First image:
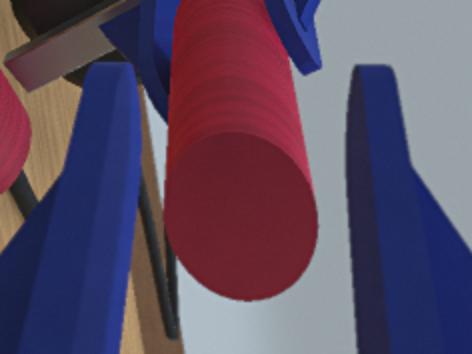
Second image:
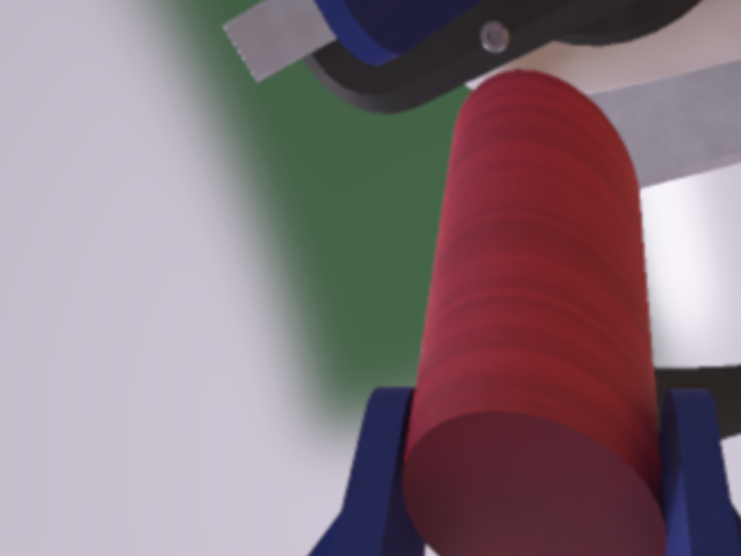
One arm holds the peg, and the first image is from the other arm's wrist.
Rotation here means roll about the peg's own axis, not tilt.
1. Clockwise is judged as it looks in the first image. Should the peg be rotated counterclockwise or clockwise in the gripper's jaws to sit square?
counterclockwise

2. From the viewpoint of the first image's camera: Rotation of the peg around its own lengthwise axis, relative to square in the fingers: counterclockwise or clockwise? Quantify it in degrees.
20° clockwise

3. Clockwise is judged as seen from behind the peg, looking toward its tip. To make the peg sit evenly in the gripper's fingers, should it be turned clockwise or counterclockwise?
clockwise
